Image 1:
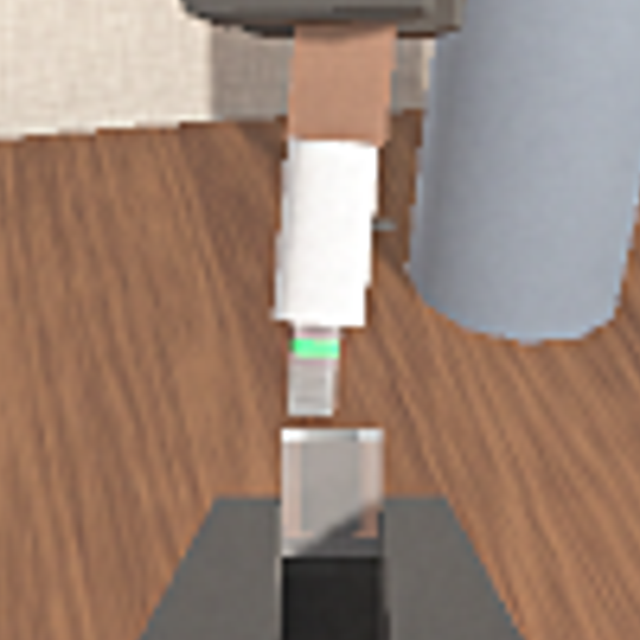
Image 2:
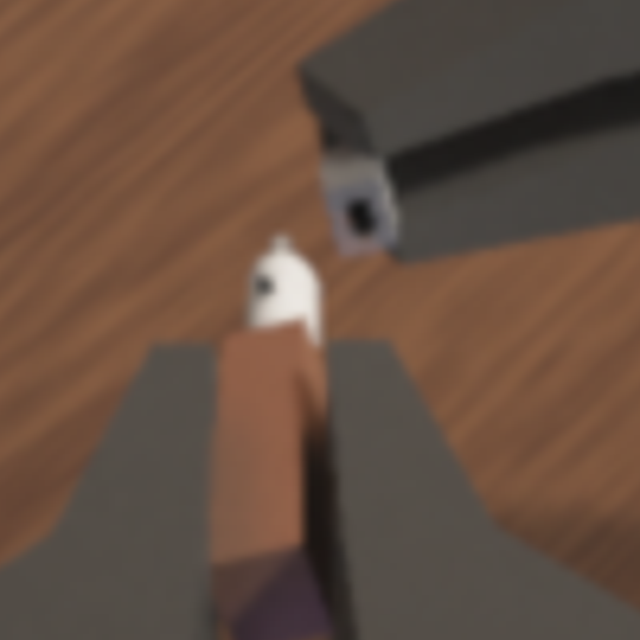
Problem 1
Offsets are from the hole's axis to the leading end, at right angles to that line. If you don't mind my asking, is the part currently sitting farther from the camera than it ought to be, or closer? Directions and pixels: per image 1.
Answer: farther
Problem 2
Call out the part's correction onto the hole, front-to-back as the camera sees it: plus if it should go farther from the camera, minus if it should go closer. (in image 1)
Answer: -7.2 mm
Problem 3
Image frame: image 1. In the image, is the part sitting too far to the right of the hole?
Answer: No
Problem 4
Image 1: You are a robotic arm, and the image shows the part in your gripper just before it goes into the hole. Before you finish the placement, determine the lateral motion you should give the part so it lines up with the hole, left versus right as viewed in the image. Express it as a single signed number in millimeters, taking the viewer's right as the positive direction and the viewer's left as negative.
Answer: +1.5 mm
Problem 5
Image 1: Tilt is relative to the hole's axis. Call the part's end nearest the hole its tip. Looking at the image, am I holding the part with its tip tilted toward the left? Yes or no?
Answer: Yes
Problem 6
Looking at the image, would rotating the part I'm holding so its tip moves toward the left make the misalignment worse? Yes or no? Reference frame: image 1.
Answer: Yes
